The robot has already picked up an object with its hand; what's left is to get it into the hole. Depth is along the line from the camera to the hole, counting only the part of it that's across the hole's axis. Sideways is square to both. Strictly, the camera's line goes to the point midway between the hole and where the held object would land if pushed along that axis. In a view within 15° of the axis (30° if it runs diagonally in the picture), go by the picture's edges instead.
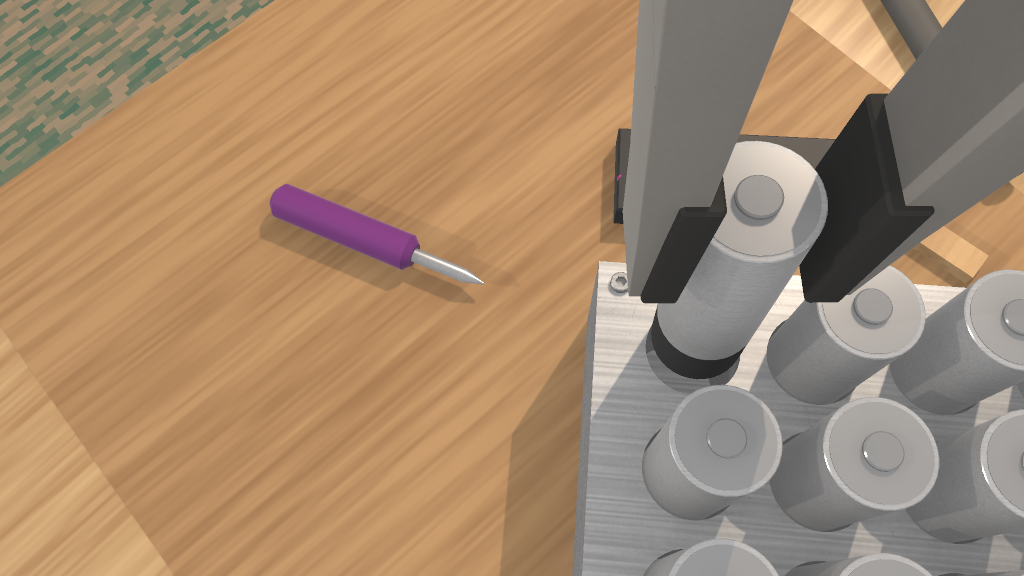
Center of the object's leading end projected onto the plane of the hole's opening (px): (692, 342)
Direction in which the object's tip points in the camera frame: [0.08, 0.35, 0.93]
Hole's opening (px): (692, 349)
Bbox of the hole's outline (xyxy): [645, 305, 739, 394]
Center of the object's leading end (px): (696, 335)

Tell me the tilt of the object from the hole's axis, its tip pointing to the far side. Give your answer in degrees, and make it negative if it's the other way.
2
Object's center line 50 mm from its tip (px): (735, 250)

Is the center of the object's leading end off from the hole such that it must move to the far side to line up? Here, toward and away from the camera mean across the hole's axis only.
No
